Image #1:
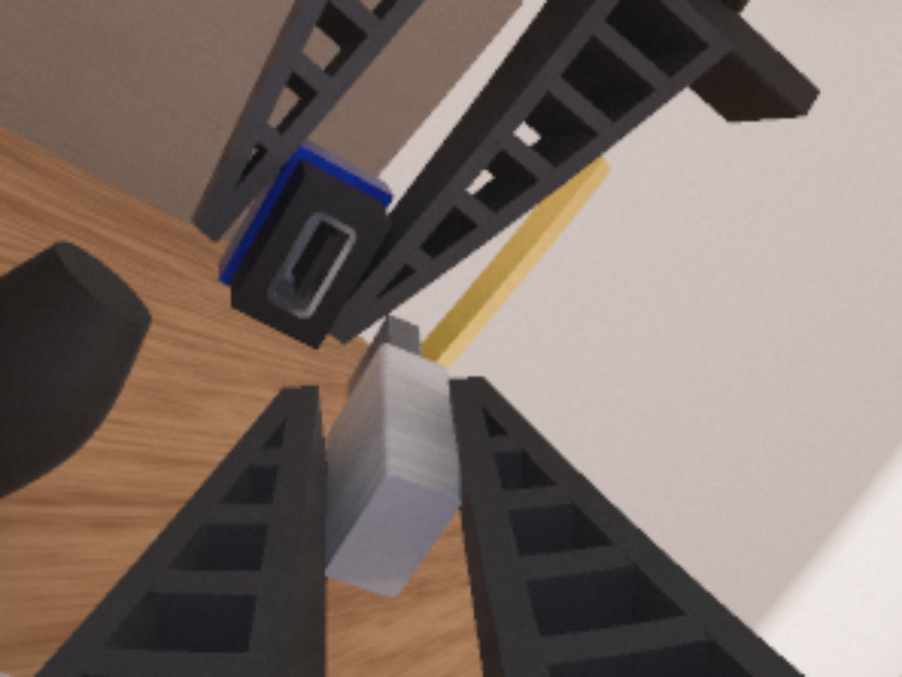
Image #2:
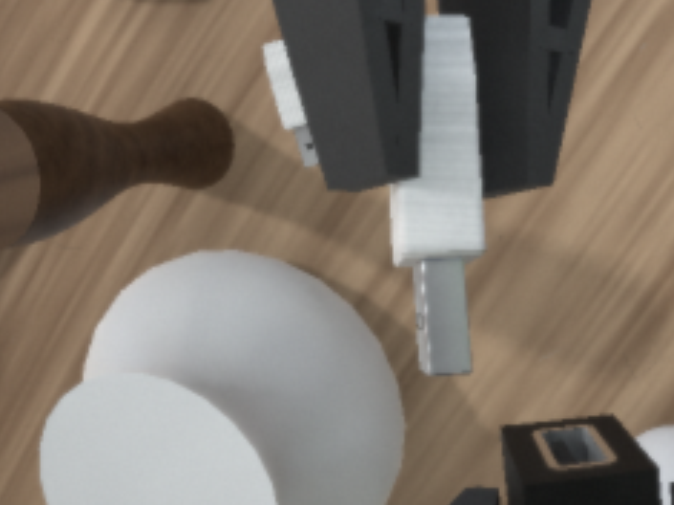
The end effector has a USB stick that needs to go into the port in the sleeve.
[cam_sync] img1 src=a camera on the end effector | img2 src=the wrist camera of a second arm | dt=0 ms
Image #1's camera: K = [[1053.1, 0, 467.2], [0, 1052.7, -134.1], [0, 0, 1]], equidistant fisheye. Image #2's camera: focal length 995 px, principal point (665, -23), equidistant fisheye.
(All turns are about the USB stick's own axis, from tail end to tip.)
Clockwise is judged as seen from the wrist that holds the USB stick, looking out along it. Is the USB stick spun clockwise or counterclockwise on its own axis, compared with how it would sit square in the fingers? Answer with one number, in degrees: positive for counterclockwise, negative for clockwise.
-29.9
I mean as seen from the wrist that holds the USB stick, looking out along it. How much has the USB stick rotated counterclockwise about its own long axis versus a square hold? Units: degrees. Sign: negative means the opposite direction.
-29.9
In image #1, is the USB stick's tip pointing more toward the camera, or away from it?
Away
